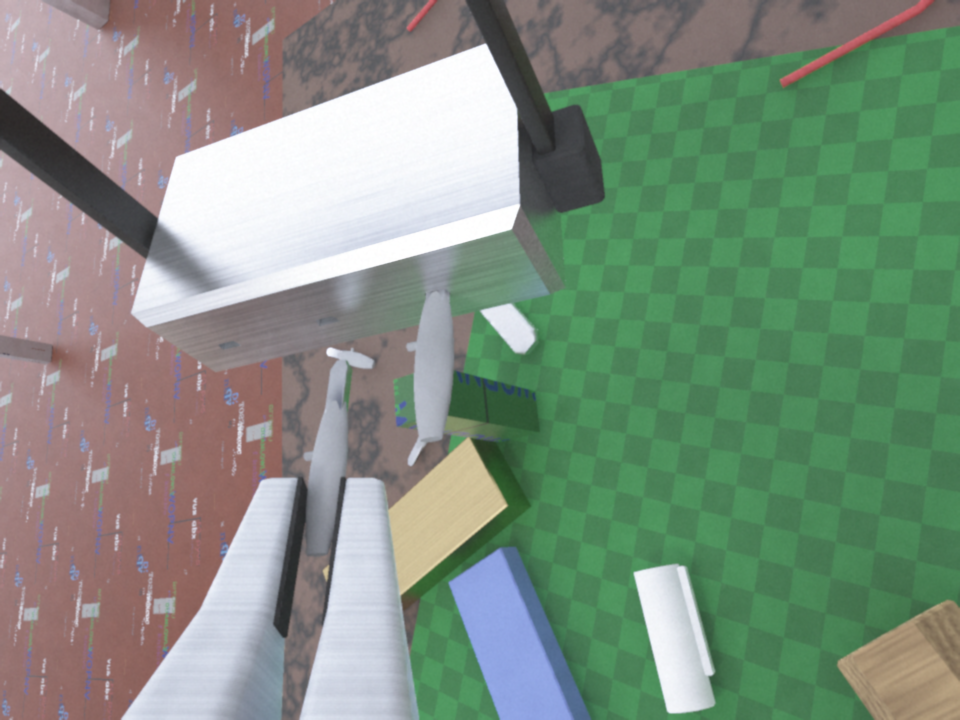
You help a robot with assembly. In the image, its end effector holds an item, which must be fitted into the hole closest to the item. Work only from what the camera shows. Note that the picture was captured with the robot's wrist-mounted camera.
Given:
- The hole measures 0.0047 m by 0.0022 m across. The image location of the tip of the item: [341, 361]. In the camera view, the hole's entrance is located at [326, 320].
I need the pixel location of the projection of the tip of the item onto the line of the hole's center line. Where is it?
[323, 348]
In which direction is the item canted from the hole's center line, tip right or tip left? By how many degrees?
1° right
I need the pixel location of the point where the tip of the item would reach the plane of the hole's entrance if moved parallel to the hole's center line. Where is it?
[344, 334]
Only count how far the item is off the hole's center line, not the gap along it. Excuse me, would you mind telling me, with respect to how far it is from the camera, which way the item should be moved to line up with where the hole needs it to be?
Nearer the camera
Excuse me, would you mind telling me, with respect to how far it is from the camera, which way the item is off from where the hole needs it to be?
Too far from the camera
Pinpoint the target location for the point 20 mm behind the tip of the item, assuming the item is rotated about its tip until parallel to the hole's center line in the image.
[331, 456]
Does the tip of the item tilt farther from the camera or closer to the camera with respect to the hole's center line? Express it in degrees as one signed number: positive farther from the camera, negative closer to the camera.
1
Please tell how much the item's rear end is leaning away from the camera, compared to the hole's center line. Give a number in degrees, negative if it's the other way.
-1
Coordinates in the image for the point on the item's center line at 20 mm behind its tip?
[329, 456]
